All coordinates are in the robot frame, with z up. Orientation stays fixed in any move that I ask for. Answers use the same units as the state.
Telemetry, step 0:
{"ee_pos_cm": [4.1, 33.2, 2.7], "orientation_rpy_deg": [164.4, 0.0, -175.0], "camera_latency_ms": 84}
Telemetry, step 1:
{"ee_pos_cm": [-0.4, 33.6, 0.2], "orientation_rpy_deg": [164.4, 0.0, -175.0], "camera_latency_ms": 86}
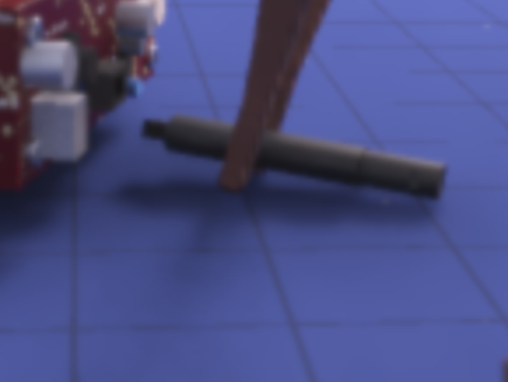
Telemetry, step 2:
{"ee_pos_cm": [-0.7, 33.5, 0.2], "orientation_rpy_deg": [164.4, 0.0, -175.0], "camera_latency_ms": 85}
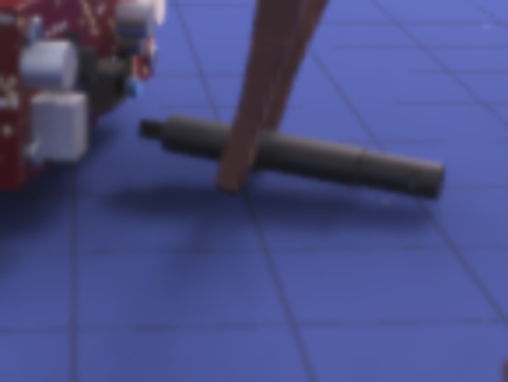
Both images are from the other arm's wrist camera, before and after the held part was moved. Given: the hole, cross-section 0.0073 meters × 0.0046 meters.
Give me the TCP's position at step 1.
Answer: [-0.4, 33.6, 0.2]
